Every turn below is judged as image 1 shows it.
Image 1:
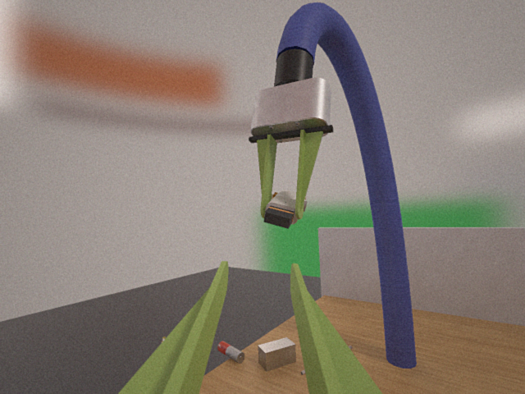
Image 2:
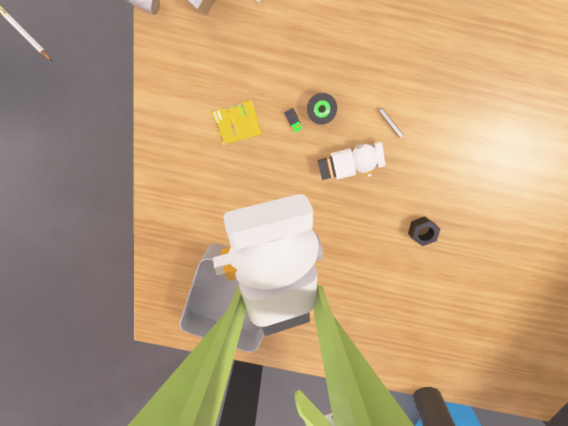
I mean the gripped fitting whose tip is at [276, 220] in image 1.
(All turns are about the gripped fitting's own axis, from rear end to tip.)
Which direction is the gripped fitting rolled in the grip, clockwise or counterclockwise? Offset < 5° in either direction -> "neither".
clockwise
